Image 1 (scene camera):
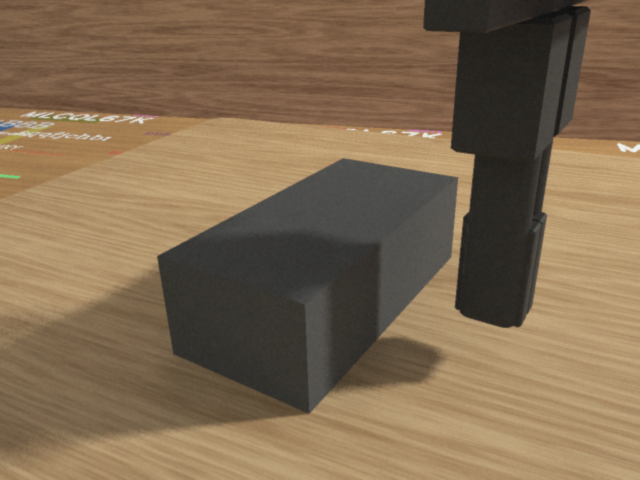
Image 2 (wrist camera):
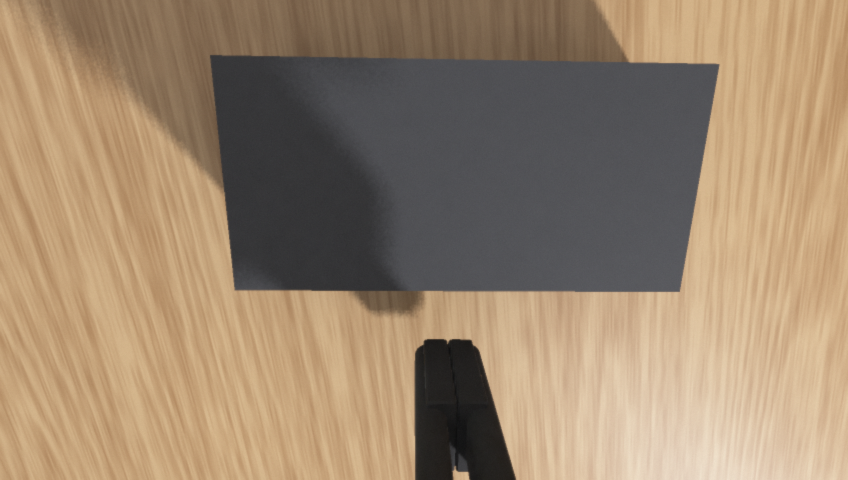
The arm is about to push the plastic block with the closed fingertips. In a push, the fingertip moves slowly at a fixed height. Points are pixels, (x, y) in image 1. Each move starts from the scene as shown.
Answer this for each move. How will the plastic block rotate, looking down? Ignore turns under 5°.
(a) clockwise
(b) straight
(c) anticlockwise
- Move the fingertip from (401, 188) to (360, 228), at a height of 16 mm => b
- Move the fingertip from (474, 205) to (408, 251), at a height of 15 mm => a
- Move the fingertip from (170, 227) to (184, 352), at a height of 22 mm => c
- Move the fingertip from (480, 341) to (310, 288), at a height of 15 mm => a
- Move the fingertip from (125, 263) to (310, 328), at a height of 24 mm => c
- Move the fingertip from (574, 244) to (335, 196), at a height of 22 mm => c
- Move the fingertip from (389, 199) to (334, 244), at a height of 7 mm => c
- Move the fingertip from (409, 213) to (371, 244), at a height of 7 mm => b
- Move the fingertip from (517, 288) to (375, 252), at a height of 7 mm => c
